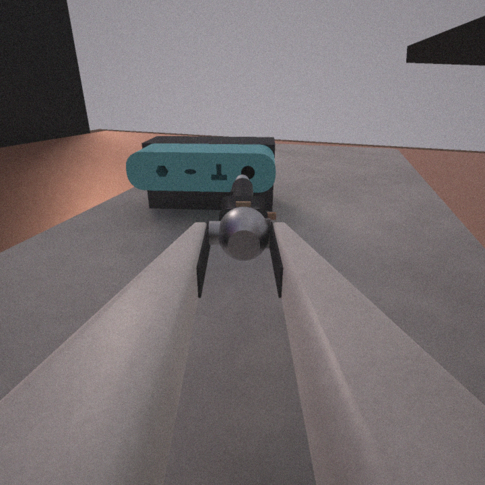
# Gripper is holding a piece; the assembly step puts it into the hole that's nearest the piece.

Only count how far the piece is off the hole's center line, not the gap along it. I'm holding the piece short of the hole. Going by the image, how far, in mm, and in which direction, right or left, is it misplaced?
1.7 mm, left
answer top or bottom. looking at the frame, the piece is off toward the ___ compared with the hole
top
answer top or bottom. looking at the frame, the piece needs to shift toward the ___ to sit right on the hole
bottom
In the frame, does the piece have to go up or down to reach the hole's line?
It has to go down in the frame.
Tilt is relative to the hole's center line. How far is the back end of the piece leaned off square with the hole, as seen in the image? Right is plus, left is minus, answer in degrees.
4°
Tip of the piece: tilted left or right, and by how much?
Left by 4°
